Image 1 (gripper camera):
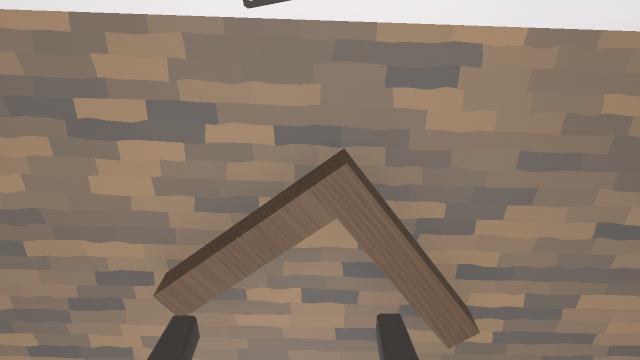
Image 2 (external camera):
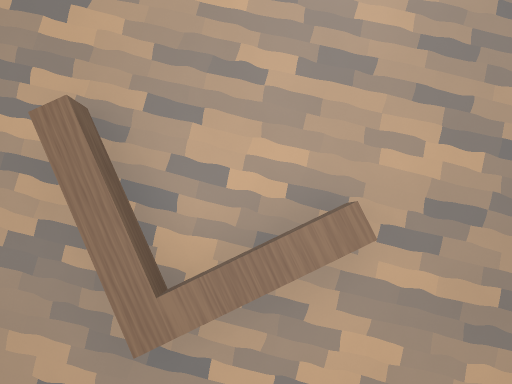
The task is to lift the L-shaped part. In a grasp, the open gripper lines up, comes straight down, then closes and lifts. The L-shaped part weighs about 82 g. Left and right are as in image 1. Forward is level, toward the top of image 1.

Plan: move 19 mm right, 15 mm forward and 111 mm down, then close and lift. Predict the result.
A finger catches its edge, and pushes it aside.

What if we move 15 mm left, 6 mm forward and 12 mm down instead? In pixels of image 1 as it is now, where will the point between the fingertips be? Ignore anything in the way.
(241, 284)

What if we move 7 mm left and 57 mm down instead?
(281, 226)
